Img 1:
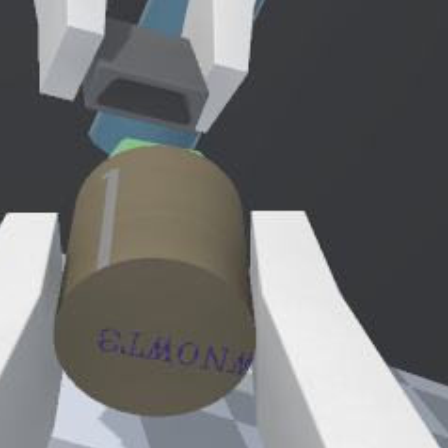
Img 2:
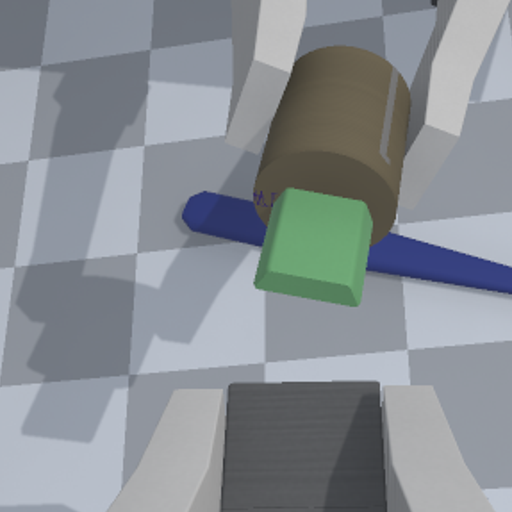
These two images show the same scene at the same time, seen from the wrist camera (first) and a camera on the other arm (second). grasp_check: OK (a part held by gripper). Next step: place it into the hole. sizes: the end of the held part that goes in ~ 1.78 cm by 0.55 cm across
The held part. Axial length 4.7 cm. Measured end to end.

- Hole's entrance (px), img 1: (147, 100)
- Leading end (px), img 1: (160, 158)
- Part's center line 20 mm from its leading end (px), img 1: (158, 223)
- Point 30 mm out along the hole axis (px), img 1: (170, 188)
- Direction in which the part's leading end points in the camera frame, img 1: [0.04, -0.47, 0.88]
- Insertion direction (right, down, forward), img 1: [-0.11, -0.51, 0.85]
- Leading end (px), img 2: (307, 288)
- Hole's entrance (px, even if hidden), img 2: (304, 398)
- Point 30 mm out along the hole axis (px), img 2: (305, 246)
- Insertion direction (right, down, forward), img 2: [0.00, 0.79, -0.61]
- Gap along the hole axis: 20.8 mm
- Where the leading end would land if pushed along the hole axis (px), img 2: (307, 397)
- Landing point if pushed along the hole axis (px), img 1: (145, 100)
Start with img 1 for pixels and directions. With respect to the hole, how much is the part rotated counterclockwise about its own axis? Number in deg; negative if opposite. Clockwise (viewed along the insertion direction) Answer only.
7
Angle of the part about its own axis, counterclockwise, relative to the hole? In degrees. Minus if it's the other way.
7
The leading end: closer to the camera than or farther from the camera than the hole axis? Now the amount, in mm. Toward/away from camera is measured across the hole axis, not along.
0.2 mm closer
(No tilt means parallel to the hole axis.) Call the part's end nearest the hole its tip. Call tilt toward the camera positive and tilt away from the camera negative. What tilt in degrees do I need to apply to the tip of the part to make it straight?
+5°
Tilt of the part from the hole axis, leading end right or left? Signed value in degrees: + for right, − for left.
8
